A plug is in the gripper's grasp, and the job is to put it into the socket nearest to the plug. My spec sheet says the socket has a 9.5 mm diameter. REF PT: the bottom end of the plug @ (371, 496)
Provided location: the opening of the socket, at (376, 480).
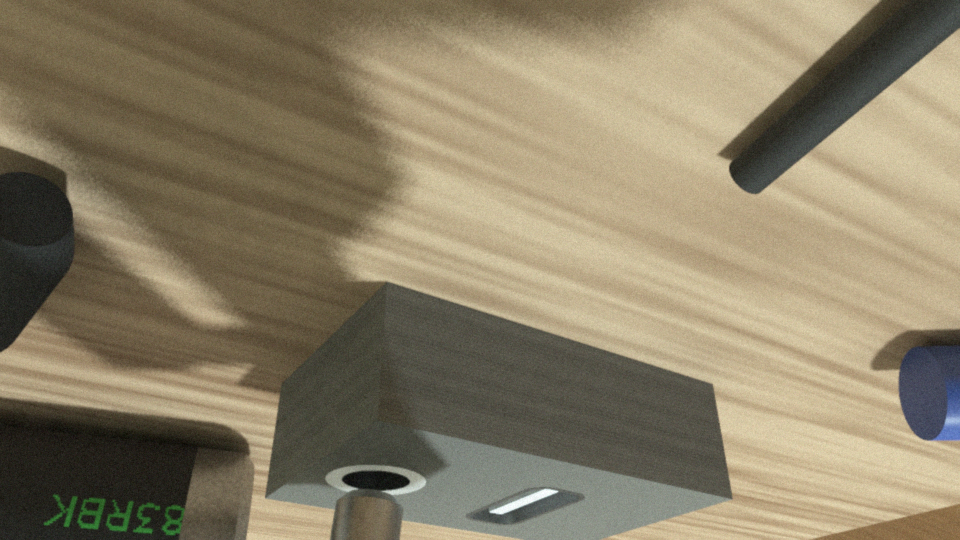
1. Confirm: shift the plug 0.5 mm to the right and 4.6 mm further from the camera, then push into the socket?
No. Tilt the plug's tail end 3.9 deg to the right, pivoting on its tip. Then make that move, and guide it straight in.
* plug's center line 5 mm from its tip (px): (365, 534)
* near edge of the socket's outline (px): (376, 470)
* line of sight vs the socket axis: 73.2 deg
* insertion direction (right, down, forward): [0.00, -0.85, 0.52]
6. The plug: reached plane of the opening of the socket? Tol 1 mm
no
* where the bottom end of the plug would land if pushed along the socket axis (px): (373, 470)
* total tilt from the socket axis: 3.9 deg
